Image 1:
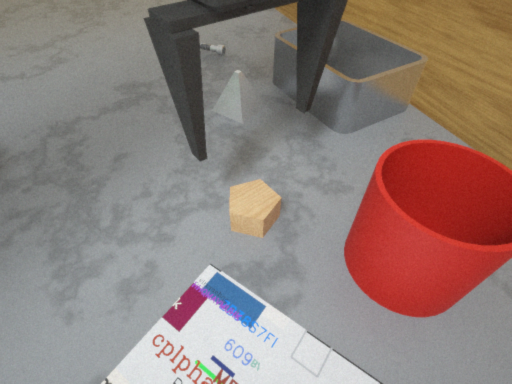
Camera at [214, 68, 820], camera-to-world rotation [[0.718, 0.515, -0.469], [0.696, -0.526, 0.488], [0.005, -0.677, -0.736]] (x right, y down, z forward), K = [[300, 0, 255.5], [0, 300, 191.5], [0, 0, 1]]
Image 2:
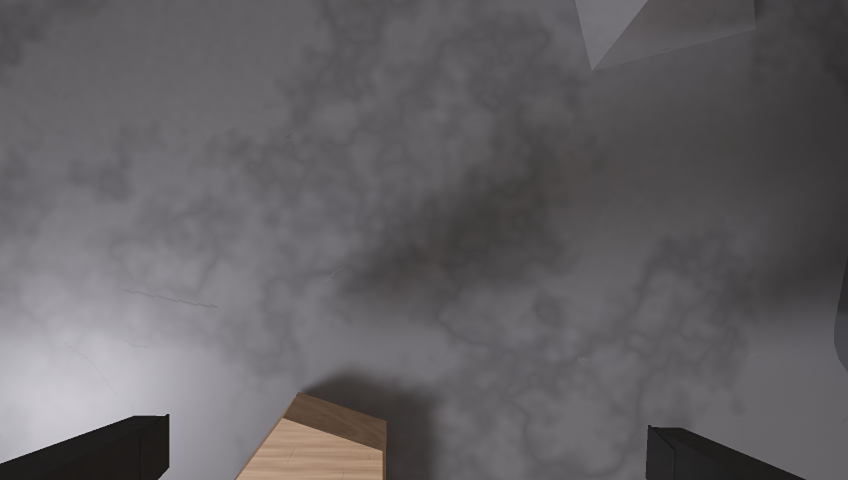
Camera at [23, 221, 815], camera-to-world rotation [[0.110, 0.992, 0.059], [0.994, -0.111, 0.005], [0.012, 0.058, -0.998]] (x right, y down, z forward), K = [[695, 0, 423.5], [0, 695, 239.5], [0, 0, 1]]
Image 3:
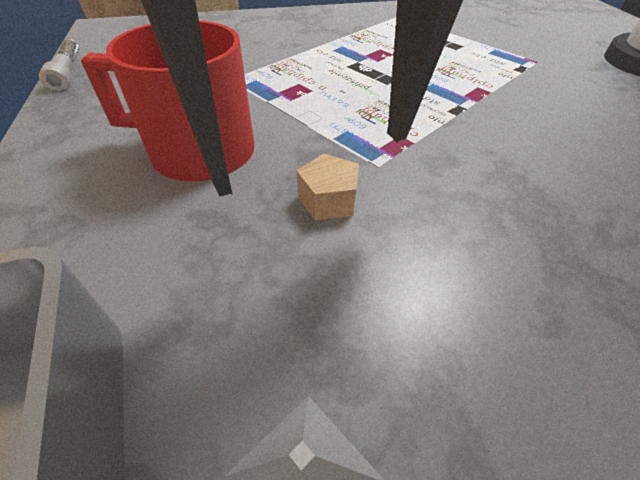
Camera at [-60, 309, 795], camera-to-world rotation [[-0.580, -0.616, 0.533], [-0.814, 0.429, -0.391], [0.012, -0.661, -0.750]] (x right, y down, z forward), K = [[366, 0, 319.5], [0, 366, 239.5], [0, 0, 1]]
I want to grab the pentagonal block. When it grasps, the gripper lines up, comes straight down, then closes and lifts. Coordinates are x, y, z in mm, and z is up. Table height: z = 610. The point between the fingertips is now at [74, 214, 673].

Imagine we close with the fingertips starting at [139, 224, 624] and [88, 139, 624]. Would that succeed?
Yes
